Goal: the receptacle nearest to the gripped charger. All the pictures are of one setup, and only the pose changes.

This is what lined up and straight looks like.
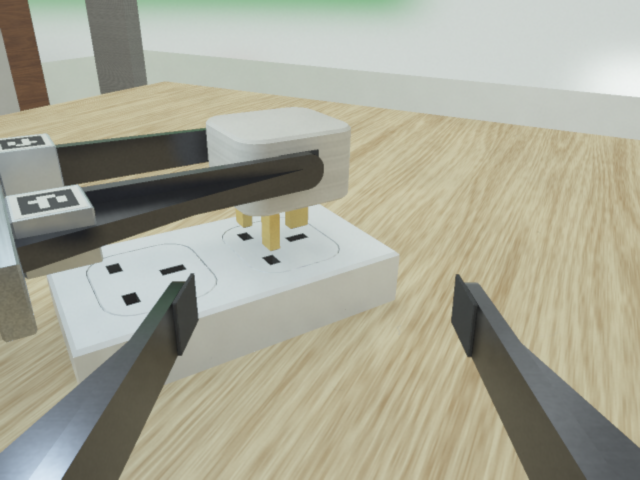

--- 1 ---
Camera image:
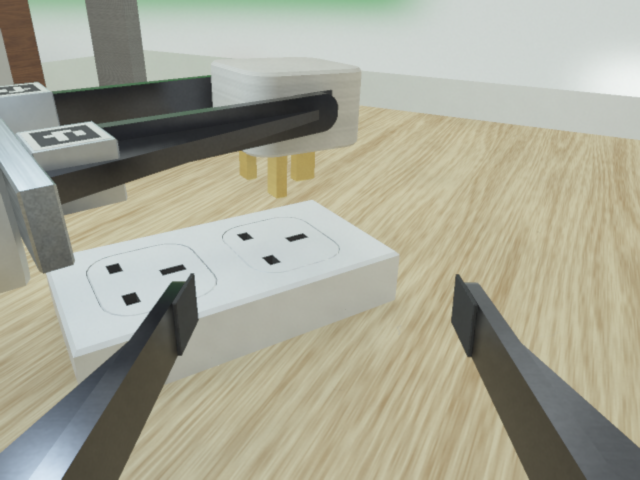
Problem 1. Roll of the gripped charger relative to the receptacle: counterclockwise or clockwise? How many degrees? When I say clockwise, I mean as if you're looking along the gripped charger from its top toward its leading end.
1° counterclockwise
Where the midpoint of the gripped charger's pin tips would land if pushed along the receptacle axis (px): (285, 240)

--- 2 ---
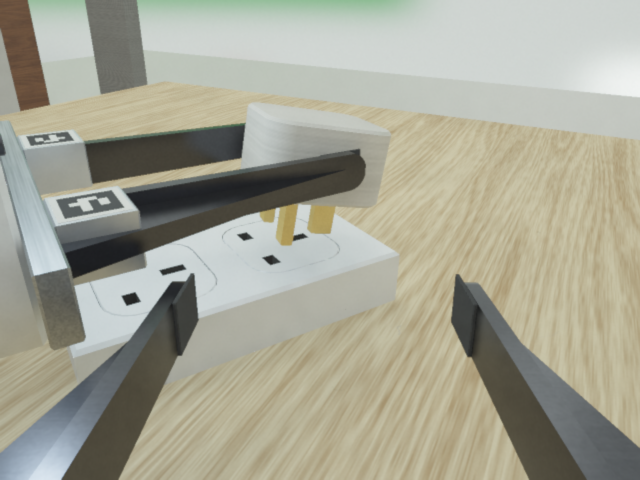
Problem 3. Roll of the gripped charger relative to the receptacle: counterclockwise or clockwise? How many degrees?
13° clockwise
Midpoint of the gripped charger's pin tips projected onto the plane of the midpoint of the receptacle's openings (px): (299, 253)

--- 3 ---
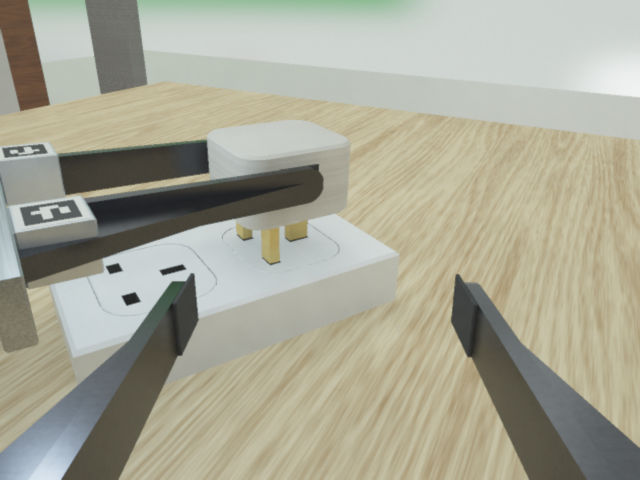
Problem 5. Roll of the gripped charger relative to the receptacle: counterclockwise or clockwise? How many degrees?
0°
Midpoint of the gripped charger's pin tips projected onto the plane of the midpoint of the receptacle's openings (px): (279, 242)

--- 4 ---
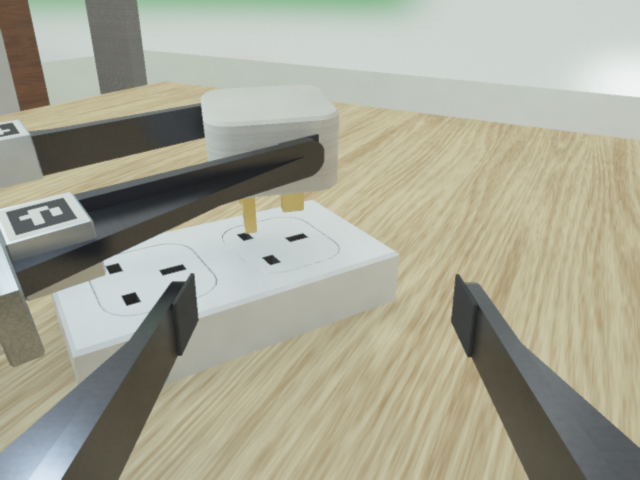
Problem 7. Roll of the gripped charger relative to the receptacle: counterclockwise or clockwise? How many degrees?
20° clockwise
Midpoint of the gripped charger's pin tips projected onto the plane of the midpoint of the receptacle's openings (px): (273, 242)

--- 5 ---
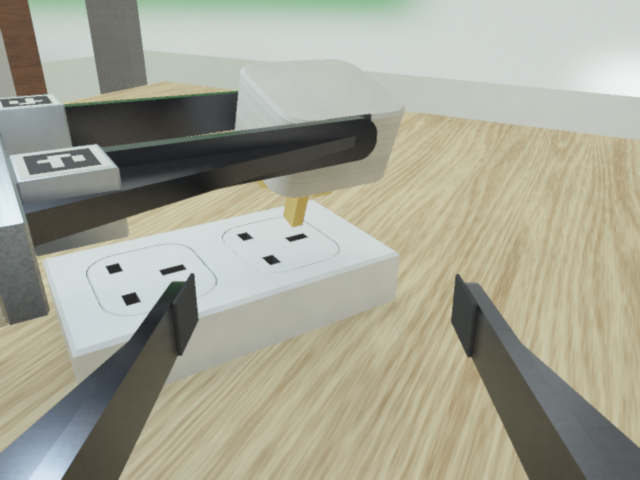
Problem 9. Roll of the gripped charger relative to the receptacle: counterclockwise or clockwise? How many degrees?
0°
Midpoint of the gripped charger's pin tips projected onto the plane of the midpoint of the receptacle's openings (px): (300, 253)

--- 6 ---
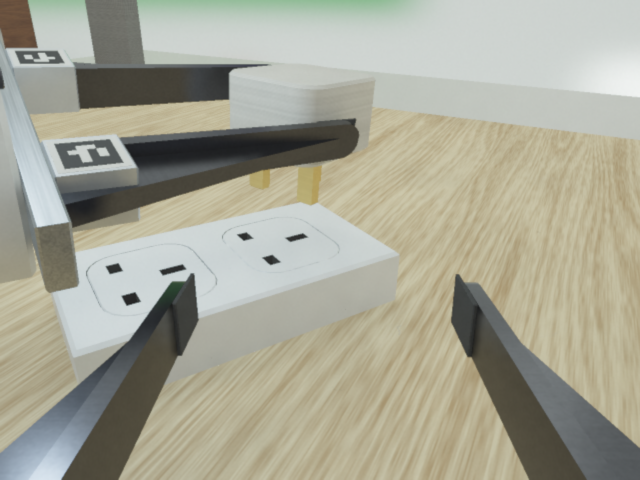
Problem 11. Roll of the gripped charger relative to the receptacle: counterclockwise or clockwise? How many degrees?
22° counterclockwise
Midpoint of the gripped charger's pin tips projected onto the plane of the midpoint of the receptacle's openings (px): (298, 237)
